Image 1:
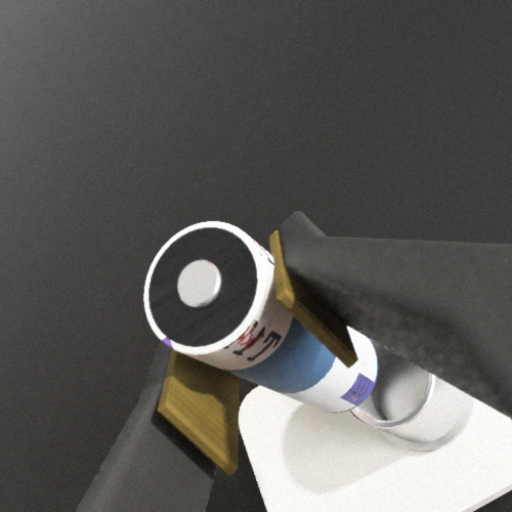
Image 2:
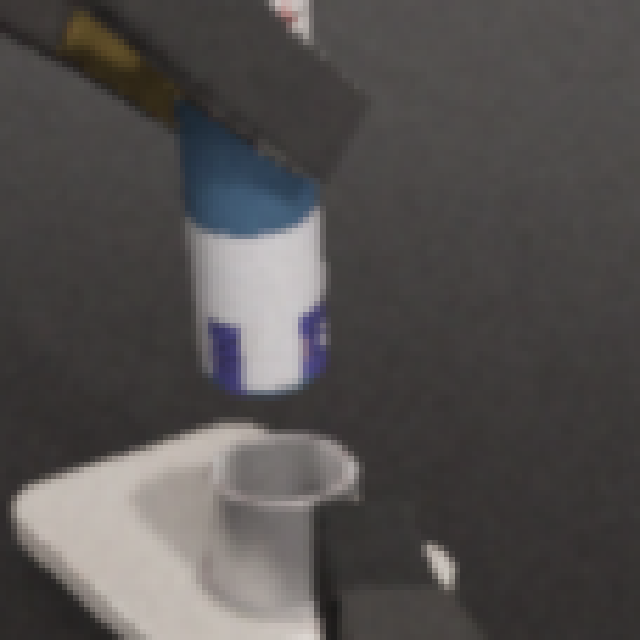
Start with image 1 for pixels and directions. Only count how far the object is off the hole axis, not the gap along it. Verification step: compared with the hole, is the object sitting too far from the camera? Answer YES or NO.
YES

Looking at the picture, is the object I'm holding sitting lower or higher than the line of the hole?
lower

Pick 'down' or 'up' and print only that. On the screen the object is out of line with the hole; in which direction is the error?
down

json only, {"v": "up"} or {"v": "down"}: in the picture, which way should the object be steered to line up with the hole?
{"v": "up"}

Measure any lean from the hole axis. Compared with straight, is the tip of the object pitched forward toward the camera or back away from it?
The tip is pitched back away from the camera.

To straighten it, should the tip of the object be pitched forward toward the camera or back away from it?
The tip should be pitched forward toward the camera.
